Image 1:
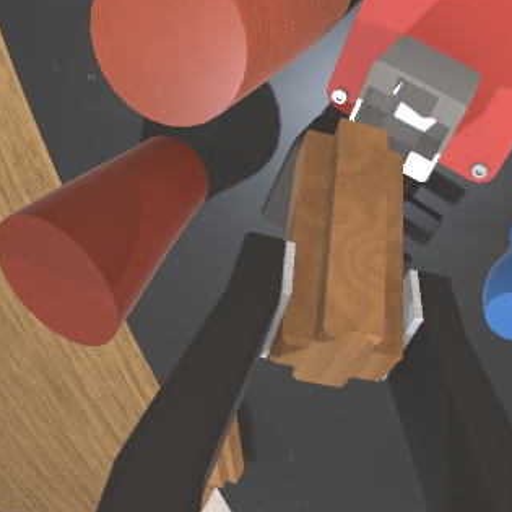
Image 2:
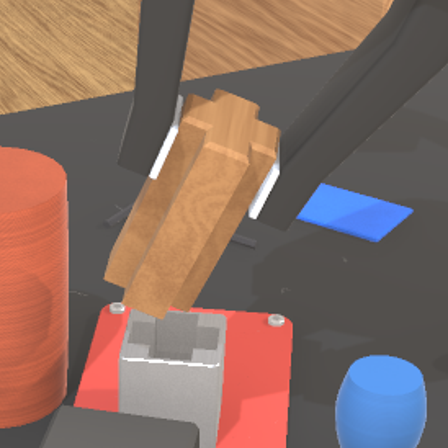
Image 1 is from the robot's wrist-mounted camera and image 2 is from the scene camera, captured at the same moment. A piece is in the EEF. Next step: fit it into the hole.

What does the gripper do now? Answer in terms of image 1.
Swing the piece's back end 15.6 degrees left and 17.8 degrees up in the image, pivoting on its tip. Move the piece 8.7 mm right and 2.1 mm up in the image. Then slide it straight in.
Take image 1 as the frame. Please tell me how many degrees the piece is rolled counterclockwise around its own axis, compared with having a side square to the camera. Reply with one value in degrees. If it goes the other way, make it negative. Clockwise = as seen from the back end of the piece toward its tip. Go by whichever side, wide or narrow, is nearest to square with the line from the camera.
-15.1
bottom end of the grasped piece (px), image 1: (349, 154)
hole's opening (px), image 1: (400, 123)
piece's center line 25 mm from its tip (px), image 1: (343, 229)
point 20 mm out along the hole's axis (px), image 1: (380, 153)
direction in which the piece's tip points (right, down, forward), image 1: [0.06, -0.85, 0.53]
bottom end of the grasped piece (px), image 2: (147, 284)
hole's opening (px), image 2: (173, 335)
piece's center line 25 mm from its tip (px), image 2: (181, 221)
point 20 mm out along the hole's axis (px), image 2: (176, 274)
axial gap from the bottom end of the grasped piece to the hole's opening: 18.9 mm
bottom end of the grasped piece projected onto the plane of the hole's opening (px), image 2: (146, 342)
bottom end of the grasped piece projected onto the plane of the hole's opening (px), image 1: (371, 126)
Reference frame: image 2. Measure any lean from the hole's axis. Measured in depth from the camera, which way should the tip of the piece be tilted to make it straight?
Toward the camera
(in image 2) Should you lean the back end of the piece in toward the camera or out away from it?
away
